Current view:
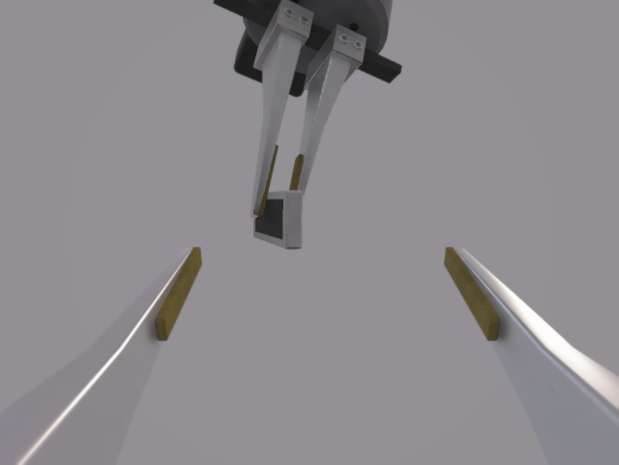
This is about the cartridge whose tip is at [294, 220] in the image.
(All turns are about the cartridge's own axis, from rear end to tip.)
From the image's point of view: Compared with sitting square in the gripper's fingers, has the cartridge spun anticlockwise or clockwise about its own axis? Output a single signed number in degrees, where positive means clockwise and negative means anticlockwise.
-17.0
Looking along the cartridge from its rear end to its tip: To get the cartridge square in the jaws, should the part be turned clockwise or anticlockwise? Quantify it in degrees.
17.0° anticlockwise
